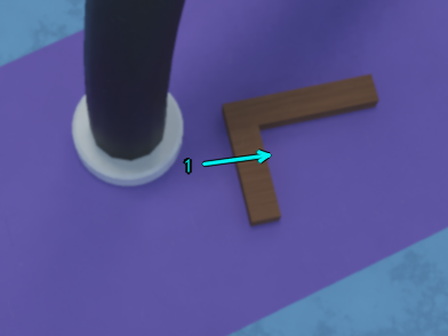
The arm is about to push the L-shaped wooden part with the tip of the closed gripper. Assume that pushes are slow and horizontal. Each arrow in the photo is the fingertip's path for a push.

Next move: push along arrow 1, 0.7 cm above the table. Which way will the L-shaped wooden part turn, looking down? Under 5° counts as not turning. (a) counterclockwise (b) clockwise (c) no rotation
a
